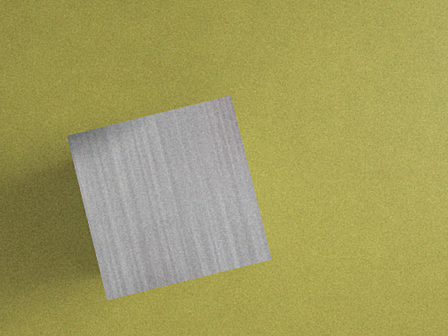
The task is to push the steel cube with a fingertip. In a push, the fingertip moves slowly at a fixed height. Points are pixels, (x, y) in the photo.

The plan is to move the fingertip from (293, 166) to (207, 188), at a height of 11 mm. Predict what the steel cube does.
It slides along with almost no turn.
